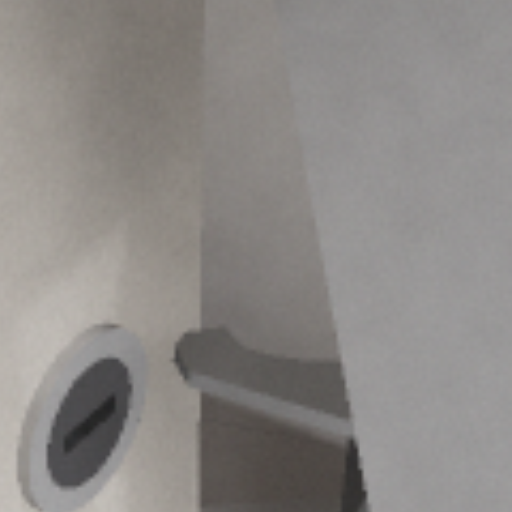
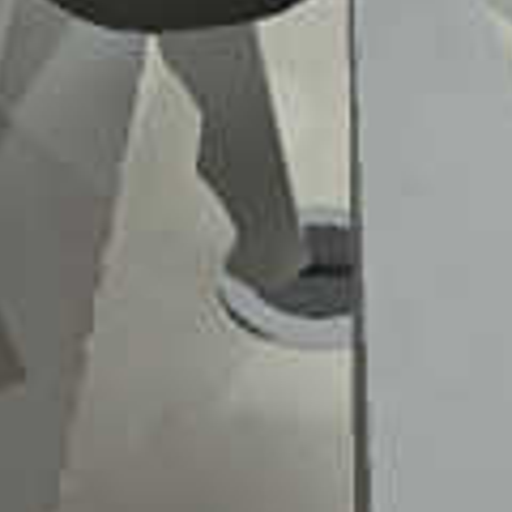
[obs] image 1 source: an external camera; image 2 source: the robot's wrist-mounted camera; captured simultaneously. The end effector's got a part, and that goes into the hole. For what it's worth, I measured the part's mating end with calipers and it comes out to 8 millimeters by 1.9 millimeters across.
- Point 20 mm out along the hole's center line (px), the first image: [253, 499]
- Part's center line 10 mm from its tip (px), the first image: [273, 375]
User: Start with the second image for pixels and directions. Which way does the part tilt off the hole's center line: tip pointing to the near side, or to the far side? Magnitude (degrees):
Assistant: 1 degree to the near side
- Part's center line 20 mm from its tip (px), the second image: [226, 114]
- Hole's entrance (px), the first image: [89, 423]
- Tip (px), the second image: [270, 284]
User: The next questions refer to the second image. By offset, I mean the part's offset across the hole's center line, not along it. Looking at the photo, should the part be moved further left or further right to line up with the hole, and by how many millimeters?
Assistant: Further right, 4.5 mm
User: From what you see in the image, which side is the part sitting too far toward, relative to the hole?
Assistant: The left
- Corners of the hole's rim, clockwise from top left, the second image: [276, 262], [362, 262], [362, 277], [275, 277]
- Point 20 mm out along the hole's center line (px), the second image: [317, 115]
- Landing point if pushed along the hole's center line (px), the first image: [112, 318]
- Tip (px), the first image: [179, 346]
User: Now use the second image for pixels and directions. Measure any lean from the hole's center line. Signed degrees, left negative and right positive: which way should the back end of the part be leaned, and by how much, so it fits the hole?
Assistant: +9°
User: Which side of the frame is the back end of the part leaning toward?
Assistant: Left
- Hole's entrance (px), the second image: [319, 270]
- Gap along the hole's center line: 8.1 mm
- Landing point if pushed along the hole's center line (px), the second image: [272, 343]
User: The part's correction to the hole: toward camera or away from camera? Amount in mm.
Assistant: Away from camera, 10.1 mm.
